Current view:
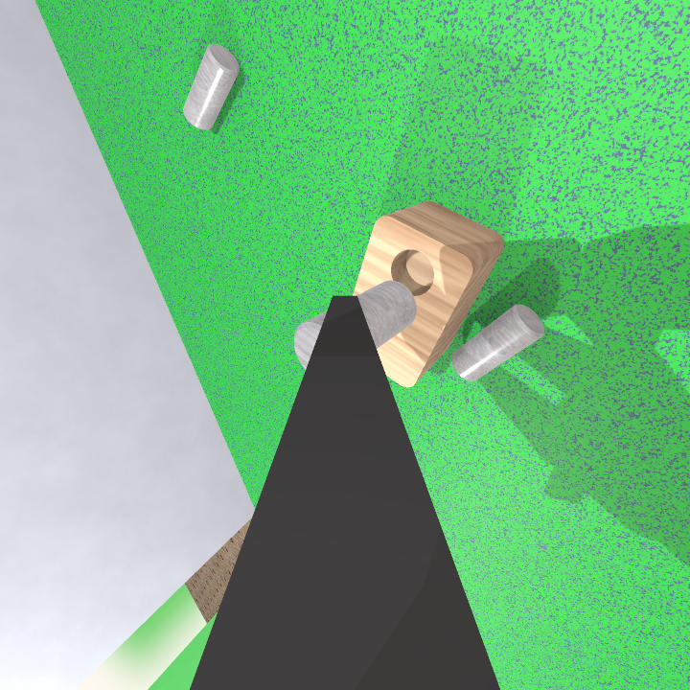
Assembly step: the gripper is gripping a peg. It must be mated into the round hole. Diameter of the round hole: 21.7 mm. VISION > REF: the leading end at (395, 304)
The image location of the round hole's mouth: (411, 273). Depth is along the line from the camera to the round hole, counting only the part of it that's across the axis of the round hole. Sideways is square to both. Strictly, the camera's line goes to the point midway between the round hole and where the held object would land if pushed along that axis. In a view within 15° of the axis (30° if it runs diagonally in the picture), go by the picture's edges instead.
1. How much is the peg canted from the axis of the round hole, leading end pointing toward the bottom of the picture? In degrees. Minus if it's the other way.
2
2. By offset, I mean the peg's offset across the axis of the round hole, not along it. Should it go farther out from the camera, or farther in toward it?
Farther out from the camera, 4.6 mm.
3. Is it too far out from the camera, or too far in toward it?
Too far in toward the camera, 4.6 mm.
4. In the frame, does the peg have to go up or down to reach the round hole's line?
It has to go up in the frame.
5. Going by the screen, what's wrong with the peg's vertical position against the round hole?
It's low
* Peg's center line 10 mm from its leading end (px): (381, 312)
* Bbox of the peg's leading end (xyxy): [377, 282, 415, 324]
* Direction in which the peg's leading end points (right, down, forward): [0.62, -0.39, 0.68]
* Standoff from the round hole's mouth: 29.8 mm
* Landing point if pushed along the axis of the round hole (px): (428, 281)
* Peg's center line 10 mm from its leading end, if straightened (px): (382, 313)
